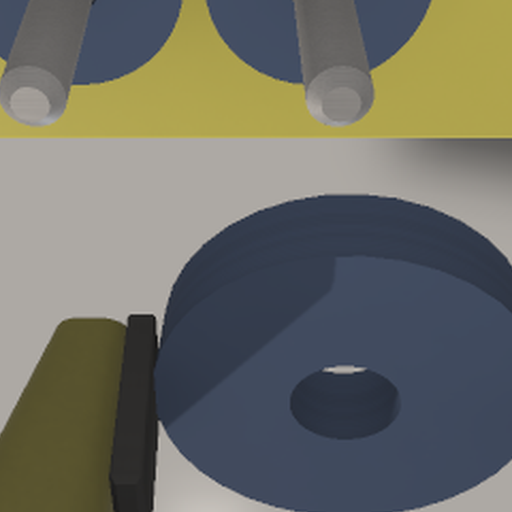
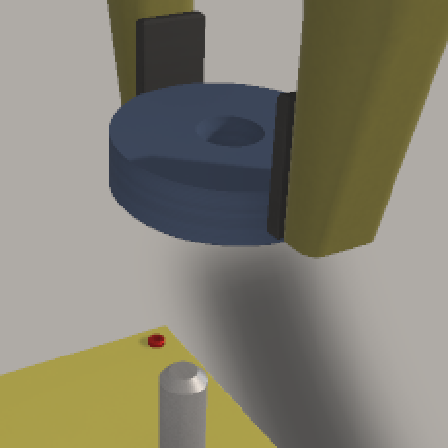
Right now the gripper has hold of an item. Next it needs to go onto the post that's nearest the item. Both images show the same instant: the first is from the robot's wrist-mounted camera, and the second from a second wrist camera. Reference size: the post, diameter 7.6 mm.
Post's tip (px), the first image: (341, 104)
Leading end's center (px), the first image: (343, 337)
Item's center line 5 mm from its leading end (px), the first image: (344, 379)
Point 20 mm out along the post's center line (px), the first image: (360, 214)
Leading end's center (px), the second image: (225, 182)
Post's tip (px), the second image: (183, 370)
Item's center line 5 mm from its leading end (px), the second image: (228, 149)
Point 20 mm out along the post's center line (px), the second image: (186, 258)
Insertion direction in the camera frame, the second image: [0.01, 0.87, 0.49]
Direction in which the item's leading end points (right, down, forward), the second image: [-0.03, 0.84, 0.55]
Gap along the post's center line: 32 mm
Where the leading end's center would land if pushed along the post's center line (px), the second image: (216, 370)
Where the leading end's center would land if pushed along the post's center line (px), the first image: (317, 138)

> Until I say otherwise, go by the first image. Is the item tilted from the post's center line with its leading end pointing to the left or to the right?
Right

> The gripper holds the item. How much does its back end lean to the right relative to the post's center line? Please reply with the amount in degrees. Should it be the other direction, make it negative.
-4.3

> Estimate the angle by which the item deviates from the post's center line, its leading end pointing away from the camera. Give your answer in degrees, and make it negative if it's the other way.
+0.9

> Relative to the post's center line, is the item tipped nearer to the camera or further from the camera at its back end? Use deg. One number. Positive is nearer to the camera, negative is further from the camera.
+0.9

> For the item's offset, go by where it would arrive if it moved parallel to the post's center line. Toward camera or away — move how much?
4 mm toward the camera.

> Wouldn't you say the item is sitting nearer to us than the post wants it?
No

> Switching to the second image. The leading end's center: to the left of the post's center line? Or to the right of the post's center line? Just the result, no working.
Right

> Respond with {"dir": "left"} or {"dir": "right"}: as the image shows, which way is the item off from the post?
{"dir": "right"}

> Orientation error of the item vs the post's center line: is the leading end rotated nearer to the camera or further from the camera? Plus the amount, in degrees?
Further, 3.7°

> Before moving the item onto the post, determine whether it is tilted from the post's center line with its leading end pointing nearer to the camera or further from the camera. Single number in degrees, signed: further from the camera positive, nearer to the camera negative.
+3.7
